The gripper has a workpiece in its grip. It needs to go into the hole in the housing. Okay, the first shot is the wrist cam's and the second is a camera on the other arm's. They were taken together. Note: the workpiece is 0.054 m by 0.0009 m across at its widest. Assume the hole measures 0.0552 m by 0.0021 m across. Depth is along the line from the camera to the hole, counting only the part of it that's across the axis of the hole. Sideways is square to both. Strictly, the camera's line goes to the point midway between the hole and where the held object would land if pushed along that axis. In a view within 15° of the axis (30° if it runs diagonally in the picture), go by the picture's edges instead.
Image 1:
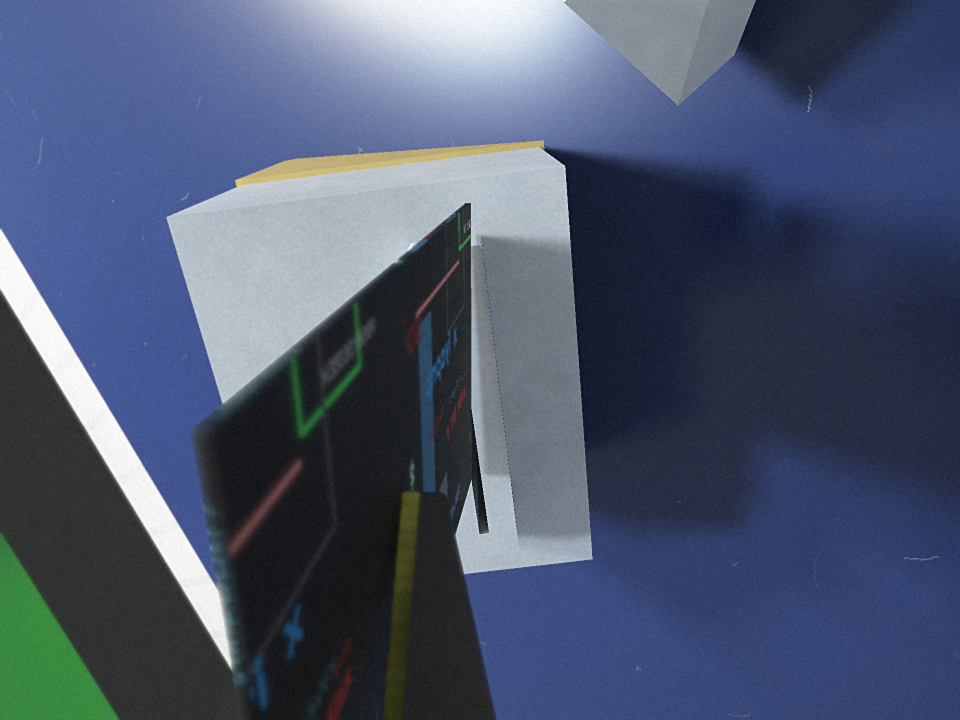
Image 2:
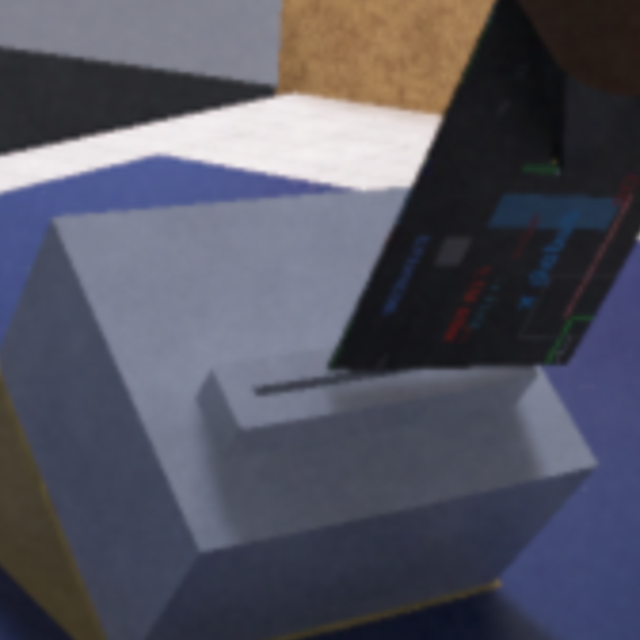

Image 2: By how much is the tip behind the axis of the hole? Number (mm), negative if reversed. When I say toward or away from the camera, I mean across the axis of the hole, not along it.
10.3
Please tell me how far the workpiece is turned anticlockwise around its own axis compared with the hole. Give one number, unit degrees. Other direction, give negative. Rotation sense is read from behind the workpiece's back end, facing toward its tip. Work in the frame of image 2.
-7
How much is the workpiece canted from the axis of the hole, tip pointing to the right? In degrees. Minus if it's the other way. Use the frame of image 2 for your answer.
6
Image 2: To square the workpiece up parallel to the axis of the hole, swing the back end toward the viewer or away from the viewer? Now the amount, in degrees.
Toward, 7°
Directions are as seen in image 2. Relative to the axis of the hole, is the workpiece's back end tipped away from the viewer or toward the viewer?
Away
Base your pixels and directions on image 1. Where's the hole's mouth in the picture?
[467, 417]
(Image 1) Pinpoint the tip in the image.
[469, 351]
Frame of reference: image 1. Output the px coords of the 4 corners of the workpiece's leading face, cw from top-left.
[465, 210], [471, 210], [472, 471], [467, 471]
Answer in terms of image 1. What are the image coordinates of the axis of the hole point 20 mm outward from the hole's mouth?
[468, 473]
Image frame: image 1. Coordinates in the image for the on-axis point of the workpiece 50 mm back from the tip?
[401, 499]
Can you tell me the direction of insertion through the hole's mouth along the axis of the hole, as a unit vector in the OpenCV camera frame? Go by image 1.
[-0.02, -0.38, 0.93]
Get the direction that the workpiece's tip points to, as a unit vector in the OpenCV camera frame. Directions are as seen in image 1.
[0.14, -0.35, 0.92]
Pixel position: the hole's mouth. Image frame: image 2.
[384, 371]
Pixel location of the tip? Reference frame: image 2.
[452, 368]
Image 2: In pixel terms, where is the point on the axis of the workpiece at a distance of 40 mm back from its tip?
[539, 198]
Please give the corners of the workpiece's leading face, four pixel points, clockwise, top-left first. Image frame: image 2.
[332, 369], [559, 363], [561, 366], [334, 372]
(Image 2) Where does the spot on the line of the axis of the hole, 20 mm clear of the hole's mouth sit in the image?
[430, 302]
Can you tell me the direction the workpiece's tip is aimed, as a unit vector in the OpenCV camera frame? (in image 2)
[-0.27, 0.78, 0.56]
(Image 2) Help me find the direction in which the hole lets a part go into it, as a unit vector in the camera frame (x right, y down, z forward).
[-0.30, 0.67, 0.68]
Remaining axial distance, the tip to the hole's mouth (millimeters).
0.8 mm
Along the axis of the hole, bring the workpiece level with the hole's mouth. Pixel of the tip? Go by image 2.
[450, 370]
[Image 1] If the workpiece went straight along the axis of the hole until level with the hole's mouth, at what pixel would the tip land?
[469, 349]
